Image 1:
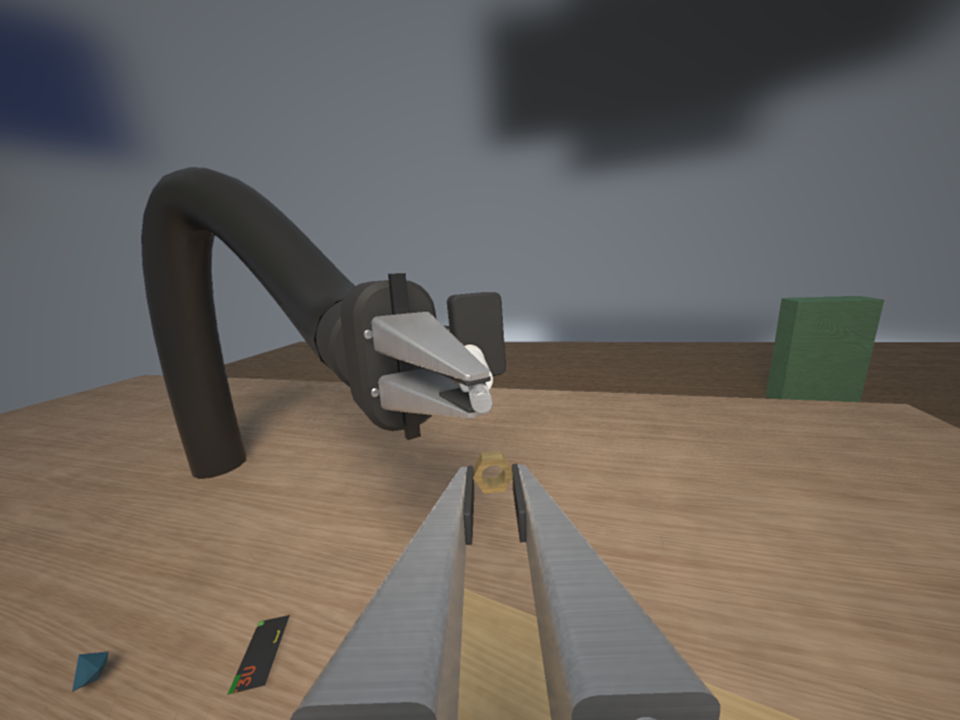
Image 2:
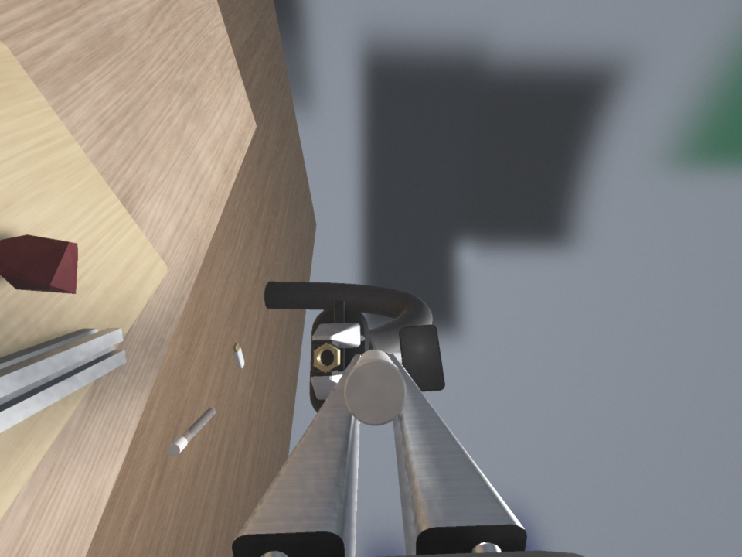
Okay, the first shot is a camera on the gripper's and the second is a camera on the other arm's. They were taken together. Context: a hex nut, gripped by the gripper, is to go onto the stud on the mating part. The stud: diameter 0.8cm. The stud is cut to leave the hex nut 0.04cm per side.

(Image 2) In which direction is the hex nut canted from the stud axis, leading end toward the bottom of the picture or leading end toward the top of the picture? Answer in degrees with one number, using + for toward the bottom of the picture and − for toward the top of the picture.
-2
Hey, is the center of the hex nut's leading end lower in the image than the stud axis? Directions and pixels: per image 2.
No
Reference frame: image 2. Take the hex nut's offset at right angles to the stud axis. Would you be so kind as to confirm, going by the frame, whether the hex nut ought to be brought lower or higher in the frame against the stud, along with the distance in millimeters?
Lower, 1.6 mm
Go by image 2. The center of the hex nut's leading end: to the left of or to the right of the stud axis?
Left
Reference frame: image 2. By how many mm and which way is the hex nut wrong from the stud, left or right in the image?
25.5 mm left
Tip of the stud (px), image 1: (482,403)
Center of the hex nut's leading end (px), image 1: (491,467)
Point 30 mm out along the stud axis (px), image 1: (491,439)
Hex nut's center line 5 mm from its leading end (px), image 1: (493,473)
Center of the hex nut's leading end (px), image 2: (325,357)
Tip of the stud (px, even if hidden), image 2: (374,361)
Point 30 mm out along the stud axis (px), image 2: (374,356)
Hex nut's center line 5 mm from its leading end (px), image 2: (327,357)
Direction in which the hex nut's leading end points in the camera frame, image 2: [-0.02, -0.24, -0.97]
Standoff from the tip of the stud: 0.7 mm
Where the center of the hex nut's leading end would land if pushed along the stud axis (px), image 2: (325,358)
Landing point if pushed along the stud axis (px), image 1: (491,466)
